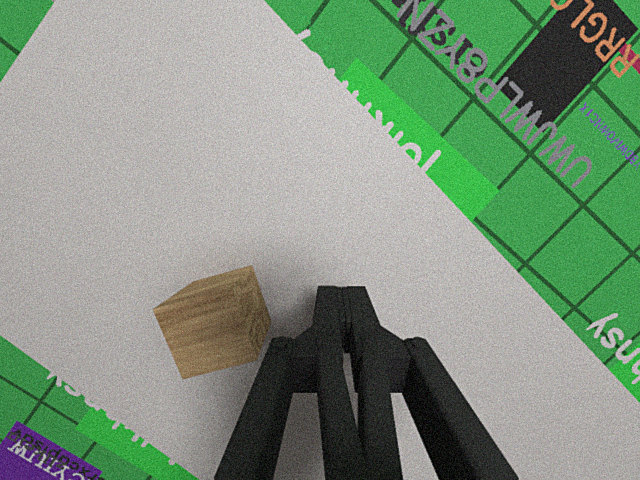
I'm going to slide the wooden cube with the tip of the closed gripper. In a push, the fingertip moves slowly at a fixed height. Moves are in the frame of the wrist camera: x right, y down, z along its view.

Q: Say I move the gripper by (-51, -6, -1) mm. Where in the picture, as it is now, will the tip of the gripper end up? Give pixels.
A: (230, 288)

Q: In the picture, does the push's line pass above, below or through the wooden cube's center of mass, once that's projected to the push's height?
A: Above it

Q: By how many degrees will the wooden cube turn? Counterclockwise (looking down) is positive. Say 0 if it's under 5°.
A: 19
